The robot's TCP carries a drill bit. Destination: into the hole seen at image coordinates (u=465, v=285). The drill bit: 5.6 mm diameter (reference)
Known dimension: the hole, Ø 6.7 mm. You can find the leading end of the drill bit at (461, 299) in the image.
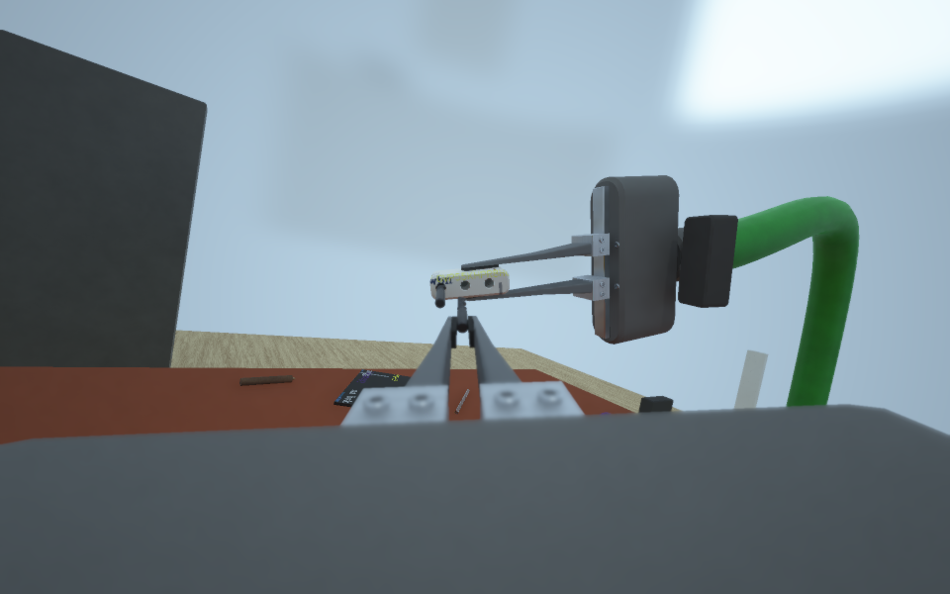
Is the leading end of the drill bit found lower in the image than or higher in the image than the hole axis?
lower
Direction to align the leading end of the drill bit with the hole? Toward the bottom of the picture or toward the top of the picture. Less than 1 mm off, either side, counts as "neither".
up
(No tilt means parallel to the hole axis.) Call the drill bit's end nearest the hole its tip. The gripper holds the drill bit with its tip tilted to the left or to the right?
The tip is tilted to the right.
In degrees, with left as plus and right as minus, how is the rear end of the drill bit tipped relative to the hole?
+3°
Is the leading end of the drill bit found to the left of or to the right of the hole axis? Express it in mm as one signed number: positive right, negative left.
-3.0
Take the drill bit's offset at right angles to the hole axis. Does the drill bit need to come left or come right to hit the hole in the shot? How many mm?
Right, 3.0 mm
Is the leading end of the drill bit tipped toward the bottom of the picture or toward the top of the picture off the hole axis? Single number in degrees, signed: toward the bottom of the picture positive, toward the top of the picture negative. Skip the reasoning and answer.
0
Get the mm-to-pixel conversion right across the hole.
1.4
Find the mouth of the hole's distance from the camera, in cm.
24.5 cm
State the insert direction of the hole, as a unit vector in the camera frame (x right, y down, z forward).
[-0.10, -0.19, 0.98]
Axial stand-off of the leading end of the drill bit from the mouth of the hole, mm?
Unclear when looking along the axis: probably 0 to 18 mm. A look from the side would help.
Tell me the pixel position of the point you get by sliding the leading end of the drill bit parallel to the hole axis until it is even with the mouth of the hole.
(461, 296)
